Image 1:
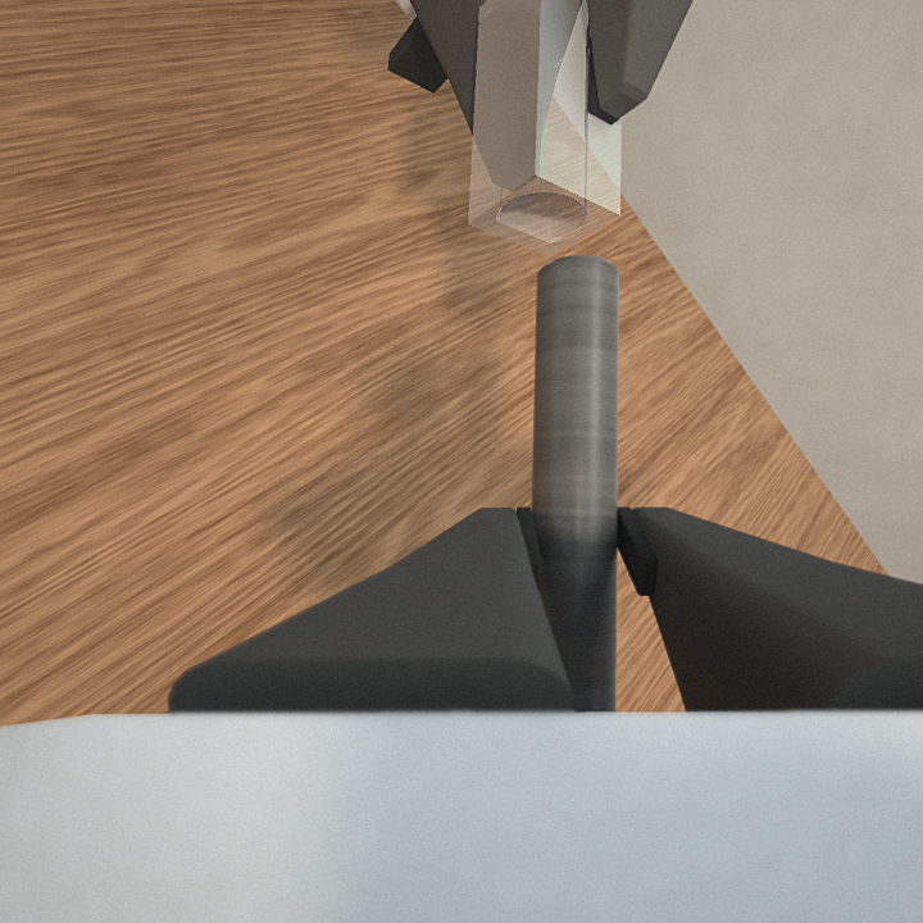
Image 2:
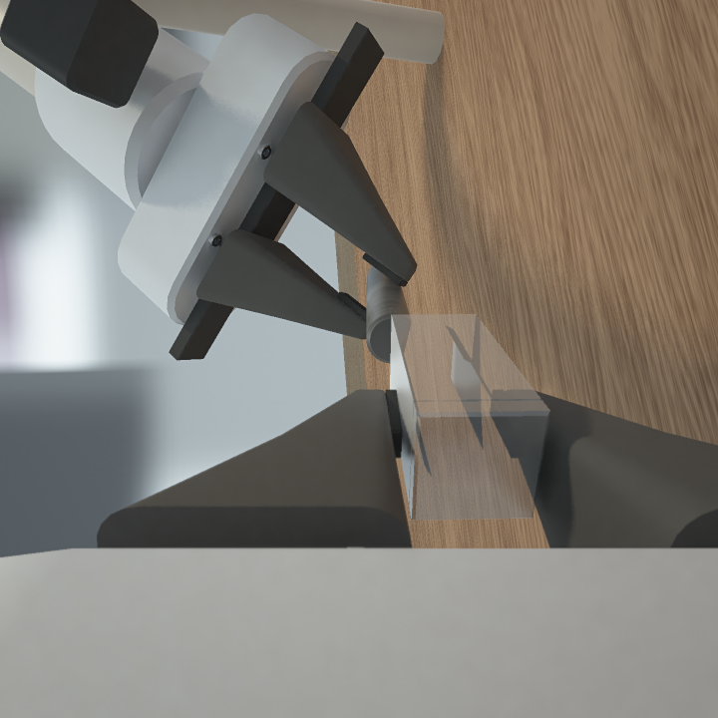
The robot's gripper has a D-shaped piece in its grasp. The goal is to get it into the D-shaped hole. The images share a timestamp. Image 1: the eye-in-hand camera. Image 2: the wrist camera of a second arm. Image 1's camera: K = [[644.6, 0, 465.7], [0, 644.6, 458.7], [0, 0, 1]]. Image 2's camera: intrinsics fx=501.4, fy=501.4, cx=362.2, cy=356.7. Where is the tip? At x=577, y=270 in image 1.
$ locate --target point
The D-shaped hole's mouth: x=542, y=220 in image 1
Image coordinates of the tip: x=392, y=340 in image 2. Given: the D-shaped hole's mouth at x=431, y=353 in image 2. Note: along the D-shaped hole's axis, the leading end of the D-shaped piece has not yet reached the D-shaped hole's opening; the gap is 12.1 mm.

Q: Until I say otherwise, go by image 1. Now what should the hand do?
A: Tilt the D-shaped piece's rear end 3.0 degrees nearer to the camera, pivoting on its tip. Turn it 11.0 degrees clockwise, as seen from its rear end. Move the D-shaped piece 6 mm to the left and 5 mm further from the camera. Then guide it straight in.
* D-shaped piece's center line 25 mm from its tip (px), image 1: x=575, y=420
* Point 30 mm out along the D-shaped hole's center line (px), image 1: x=537, y=384
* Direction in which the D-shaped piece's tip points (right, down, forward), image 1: [0.03, -0.99, 0.12]
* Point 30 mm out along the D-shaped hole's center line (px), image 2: x=415, y=314
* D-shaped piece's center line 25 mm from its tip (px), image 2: x=388, y=314
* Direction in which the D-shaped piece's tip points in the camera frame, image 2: [-0.01, 0.34, -0.94]
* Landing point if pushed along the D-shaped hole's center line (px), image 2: x=396, y=358
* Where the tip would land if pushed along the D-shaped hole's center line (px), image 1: x=579, y=202
